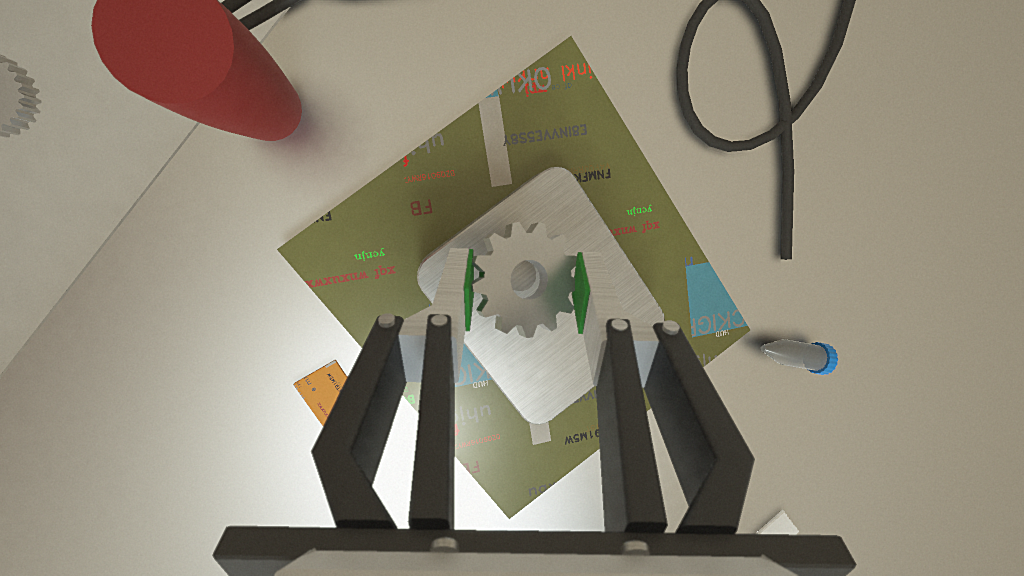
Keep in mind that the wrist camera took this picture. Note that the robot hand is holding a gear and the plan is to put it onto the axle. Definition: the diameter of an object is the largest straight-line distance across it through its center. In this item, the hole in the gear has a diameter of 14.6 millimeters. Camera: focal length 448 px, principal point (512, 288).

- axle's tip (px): (520, 275)
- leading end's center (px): (522, 279)
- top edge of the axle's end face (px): (520, 259)
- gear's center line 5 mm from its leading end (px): (526, 279)
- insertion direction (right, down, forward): [-0.17, -0.14, 0.98]
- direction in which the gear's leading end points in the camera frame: [-0.32, -0.04, 0.95]
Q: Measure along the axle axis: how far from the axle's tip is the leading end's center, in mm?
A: Unclear from nearly end-on: roughly 1 to 20 mm. A look from the side would help.
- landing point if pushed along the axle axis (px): (517, 276)
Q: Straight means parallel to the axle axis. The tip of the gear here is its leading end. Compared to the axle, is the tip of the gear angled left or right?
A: Left.
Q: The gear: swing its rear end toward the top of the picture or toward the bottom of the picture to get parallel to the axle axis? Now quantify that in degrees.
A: 5° down
